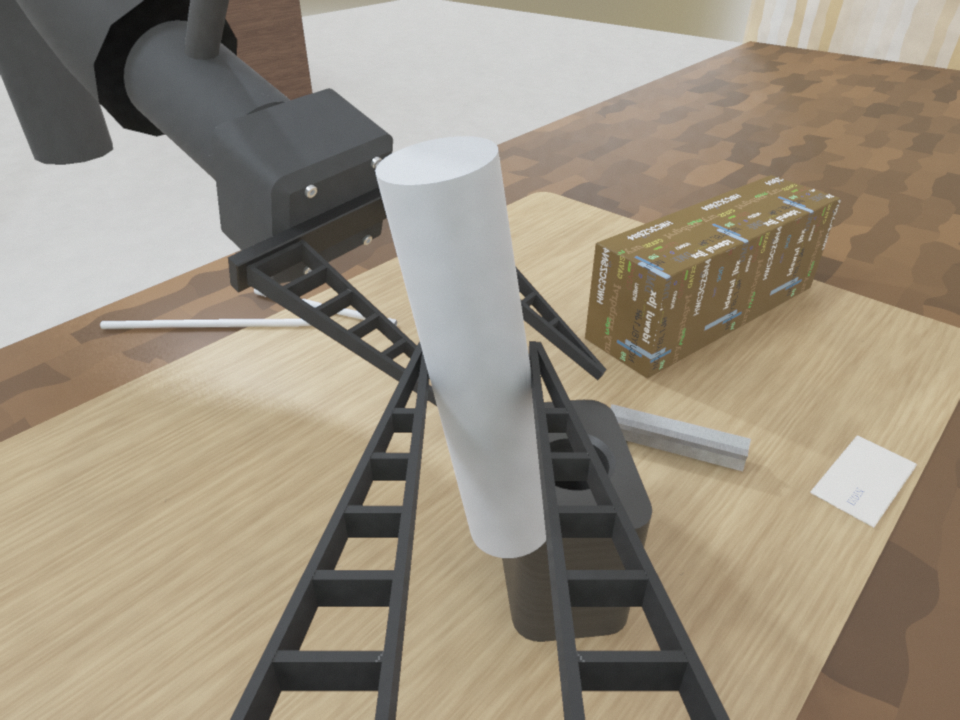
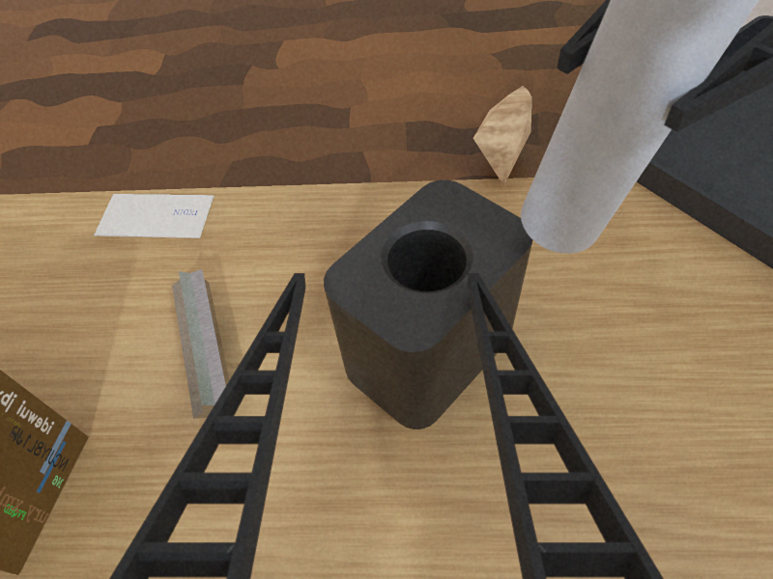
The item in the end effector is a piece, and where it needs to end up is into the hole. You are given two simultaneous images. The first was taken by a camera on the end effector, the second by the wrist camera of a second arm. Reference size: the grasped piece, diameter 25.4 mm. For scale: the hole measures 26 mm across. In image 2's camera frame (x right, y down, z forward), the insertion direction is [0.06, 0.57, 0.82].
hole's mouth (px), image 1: (573, 459)
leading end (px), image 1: (511, 523)
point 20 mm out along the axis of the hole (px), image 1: (578, 417)
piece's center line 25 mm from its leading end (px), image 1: (499, 466)
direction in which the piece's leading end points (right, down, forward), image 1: [0.16, 0.79, 0.59]
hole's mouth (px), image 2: (426, 255)
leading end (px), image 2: (560, 219)
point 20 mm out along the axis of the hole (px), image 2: (426, 214)
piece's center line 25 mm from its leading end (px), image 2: (588, 167)
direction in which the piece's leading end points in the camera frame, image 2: [-0.05, 0.47, 0.88]
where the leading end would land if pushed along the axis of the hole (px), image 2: (555, 236)
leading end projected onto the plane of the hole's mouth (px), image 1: (510, 541)

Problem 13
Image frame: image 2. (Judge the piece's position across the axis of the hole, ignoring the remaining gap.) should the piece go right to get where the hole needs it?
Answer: no

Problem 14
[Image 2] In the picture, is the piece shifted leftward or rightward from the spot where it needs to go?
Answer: It's shifted rightward.

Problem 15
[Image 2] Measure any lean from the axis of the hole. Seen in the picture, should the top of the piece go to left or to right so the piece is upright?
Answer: left

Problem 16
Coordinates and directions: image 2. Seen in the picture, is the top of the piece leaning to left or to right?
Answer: right

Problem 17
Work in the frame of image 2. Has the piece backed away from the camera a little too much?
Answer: Yes

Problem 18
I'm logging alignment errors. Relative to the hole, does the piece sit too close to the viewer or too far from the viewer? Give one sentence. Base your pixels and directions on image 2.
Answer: It sits too far from the viewer.

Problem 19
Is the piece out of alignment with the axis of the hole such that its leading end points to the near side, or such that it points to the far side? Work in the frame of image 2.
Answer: far side
